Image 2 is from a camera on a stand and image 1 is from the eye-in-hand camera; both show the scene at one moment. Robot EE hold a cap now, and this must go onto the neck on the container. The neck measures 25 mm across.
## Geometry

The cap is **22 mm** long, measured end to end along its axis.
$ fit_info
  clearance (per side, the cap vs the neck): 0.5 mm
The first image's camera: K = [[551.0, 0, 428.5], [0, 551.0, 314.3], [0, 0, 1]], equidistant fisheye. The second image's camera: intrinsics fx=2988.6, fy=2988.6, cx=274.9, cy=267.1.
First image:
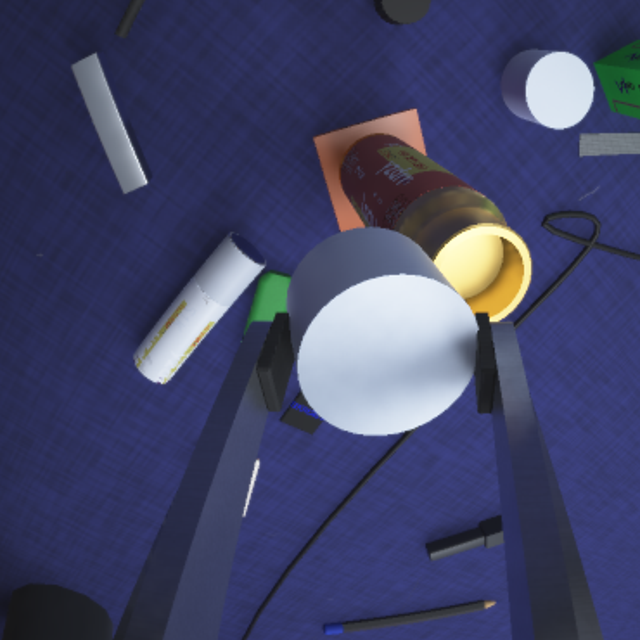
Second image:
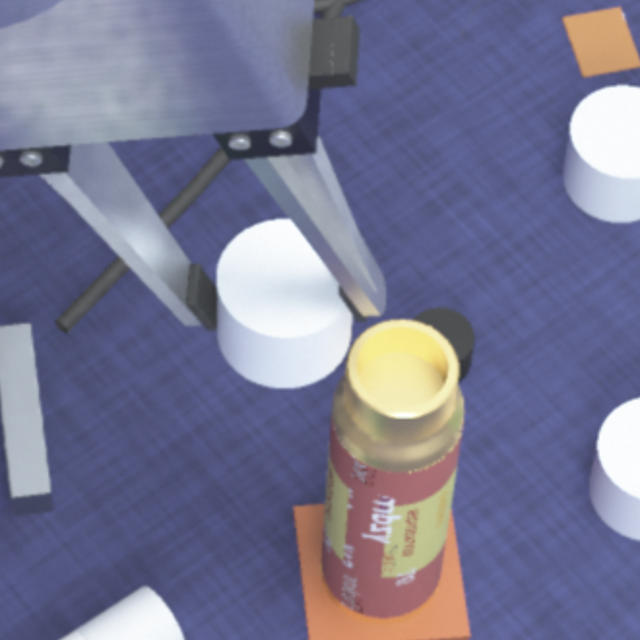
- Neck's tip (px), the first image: [481, 279]
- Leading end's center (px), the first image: [363, 300]
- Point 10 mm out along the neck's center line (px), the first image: [500, 299]
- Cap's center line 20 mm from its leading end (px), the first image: [388, 355]
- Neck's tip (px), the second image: [402, 366]
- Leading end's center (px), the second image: [283, 330]
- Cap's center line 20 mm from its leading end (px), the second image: [285, 282]
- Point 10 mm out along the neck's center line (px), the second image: [405, 343]
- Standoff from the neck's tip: 6.6 mm
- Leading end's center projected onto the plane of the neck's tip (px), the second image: [283, 345]
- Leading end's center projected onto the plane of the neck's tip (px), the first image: [357, 286]
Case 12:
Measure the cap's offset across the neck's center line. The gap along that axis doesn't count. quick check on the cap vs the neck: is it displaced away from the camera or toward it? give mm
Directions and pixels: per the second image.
away from the camera, 3.2 mm
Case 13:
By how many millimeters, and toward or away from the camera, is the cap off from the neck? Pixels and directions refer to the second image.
3.2 mm away from the camera.
